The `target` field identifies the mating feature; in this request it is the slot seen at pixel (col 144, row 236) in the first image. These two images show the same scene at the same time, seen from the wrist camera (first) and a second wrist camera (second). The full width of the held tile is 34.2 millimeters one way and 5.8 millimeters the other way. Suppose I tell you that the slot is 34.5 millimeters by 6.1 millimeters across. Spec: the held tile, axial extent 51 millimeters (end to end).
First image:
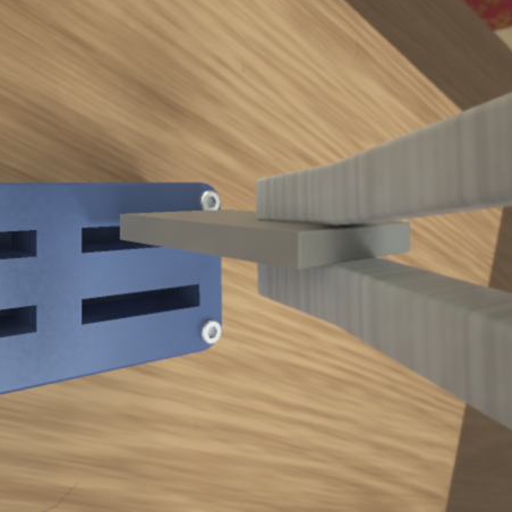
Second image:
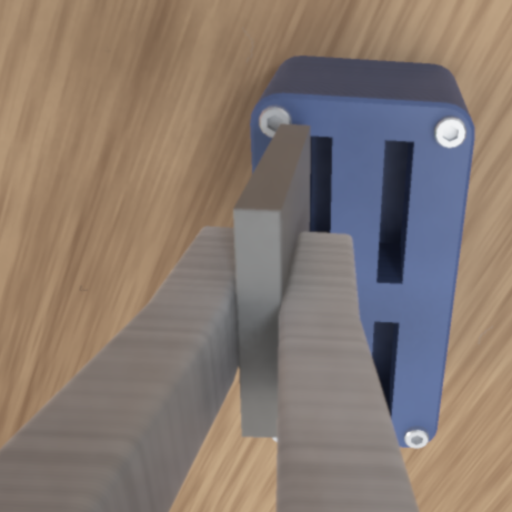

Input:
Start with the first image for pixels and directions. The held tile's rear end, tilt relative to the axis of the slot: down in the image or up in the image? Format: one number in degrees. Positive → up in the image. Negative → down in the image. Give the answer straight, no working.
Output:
-1
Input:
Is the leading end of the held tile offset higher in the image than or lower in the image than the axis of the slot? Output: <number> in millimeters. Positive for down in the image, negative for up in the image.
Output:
-4.3
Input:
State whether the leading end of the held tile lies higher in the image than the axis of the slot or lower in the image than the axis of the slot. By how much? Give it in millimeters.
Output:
higher, 4.3 mm
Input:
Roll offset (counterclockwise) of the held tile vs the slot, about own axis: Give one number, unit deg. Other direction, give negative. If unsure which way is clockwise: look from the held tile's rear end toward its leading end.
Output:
0
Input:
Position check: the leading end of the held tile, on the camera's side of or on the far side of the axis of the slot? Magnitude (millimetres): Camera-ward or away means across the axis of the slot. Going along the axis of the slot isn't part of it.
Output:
far side, 4.1 mm
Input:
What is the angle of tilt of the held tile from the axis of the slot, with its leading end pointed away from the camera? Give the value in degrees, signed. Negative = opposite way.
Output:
-6
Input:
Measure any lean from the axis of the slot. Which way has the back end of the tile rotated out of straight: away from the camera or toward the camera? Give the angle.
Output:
Away from the camera, 6°
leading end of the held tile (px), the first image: [178, 223]
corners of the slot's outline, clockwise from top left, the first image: [81, 227], [199, 221], [199, 244], [81, 253]
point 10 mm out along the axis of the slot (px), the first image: [165, 239]
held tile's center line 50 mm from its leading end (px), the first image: [357, 242]
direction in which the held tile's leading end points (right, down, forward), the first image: [-0.64, 0.01, 0.77]
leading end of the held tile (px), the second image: [295, 208]
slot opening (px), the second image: [317, 212]
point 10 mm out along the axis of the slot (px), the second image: [312, 232]
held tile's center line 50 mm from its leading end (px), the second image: [260, 330]
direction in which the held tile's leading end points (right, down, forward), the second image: [-0.05, -0.39, 0.92]
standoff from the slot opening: 8.6 mm
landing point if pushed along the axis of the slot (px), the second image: [300, 191]
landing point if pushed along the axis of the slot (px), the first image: [159, 221]
